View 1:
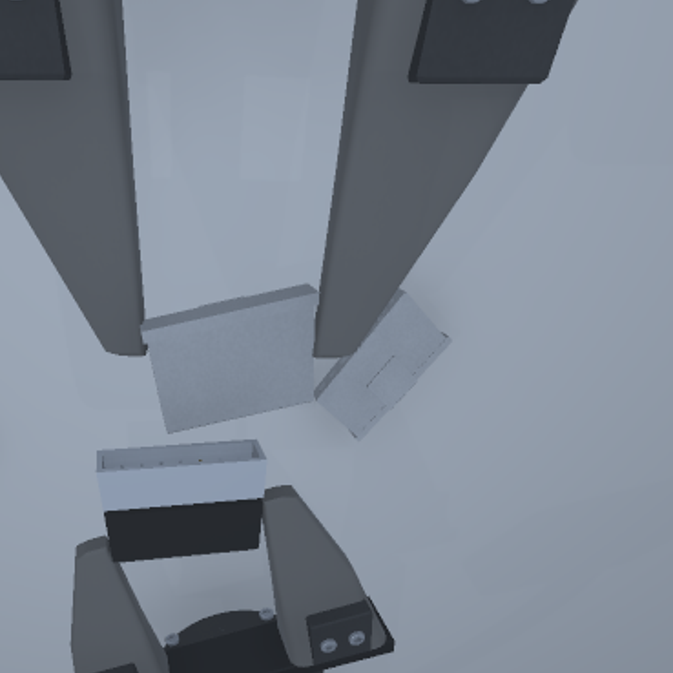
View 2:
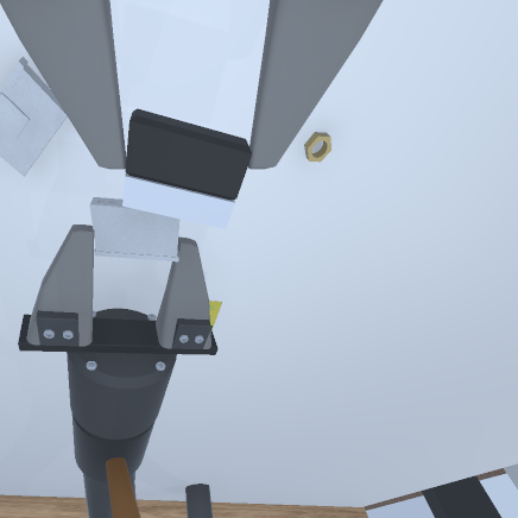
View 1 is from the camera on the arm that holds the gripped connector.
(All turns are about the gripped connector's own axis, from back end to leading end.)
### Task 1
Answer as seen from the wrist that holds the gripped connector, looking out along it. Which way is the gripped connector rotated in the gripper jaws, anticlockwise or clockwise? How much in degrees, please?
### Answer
anticlockwise, 10.7 deg
